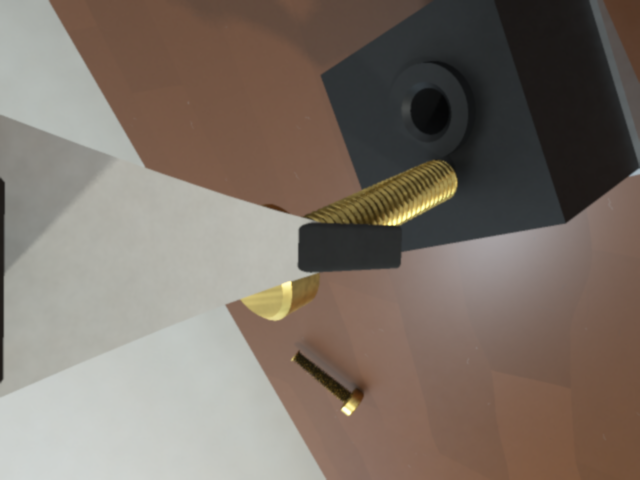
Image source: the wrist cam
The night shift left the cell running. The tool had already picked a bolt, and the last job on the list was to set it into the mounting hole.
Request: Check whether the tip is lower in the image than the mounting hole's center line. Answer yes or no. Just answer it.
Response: Yes

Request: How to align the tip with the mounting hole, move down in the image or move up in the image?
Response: Up

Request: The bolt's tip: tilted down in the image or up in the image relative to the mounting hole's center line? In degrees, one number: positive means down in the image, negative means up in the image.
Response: -0.8

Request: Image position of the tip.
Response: (439, 179)

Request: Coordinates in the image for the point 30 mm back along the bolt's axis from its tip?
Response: (368, 213)

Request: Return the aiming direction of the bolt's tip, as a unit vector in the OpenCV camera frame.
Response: [0.72, -0.35, 0.60]

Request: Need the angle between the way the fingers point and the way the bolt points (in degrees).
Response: 20.6°

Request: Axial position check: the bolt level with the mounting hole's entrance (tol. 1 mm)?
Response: Yes

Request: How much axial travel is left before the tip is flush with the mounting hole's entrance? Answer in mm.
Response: 0.3 mm

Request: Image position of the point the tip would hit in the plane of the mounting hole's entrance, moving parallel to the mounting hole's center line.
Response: (440, 179)

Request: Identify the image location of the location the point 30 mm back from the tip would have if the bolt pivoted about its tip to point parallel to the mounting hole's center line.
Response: (369, 211)
